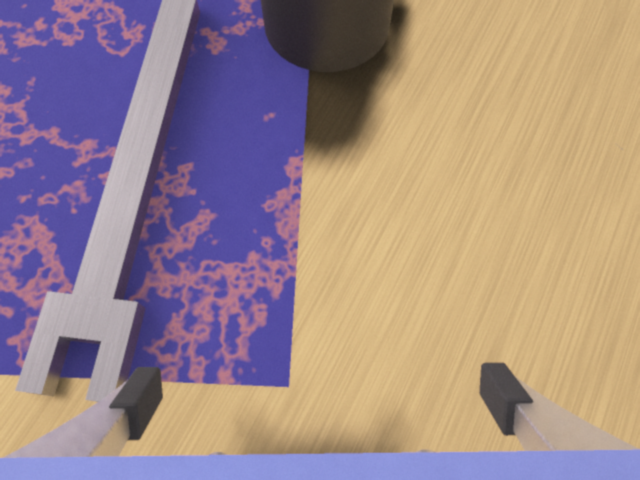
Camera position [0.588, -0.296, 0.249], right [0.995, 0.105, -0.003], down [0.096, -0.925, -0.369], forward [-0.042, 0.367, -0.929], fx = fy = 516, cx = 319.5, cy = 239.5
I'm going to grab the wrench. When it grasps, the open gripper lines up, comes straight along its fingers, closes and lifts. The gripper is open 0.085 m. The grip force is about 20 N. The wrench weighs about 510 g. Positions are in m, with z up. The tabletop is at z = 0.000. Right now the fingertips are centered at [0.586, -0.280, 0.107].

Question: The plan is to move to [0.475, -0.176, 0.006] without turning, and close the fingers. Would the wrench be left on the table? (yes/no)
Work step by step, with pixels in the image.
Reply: Open fingertips: [52, 180] and [212, 178]
Their height above the table: 0.006 m
Way in: clear.
The fingers overlap it by 0.009 m from their tips.
Width at the pads: 0.021 m
Once gripped, the pads press on it about 10° from head-on.
Weight: about 510 g
Center of mass: [130, 185]
The pads can hold that.
Answer: no

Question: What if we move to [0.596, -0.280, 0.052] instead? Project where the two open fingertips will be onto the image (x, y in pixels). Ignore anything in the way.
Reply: [231, 403] and [464, 400]

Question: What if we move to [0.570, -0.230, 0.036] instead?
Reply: [196, 278] and [393, 276]

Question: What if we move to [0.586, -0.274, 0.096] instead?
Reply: [176, 366] and [469, 362]

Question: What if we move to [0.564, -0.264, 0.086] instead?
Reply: [123, 331] and [390, 327]

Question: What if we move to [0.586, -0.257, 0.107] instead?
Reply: [179, 300] and [478, 296]

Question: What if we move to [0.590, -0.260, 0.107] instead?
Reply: [188, 312] and [490, 309]

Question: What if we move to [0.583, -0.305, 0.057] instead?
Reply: [180, 473] and [430, 469]

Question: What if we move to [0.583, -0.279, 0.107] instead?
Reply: [152, 378] and [468, 374]
